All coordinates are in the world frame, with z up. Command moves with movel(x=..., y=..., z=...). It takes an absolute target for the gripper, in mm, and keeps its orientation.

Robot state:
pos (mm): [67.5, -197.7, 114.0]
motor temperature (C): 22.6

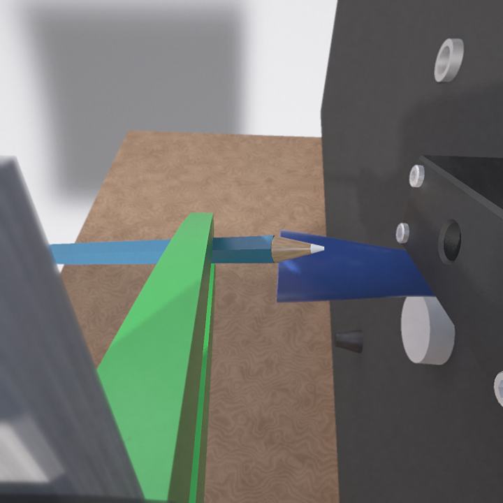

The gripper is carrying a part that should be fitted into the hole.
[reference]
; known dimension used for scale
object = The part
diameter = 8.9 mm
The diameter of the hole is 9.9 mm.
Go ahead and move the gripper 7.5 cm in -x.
movel(x=-7.5, y=-197.7, z=114.0)
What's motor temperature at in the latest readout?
22.6 C
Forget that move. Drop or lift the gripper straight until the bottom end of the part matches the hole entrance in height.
movel(x=67.5, y=-197.7, z=82.6)
